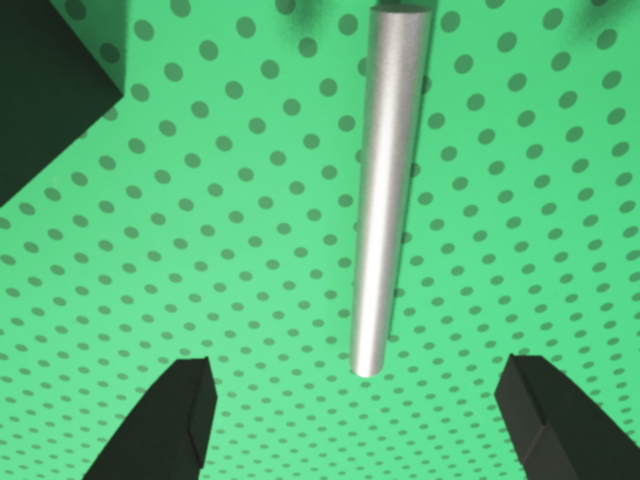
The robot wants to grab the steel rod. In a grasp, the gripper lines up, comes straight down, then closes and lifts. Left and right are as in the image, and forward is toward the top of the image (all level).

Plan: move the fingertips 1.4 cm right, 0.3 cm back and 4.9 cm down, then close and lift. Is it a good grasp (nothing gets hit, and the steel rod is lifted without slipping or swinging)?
No.
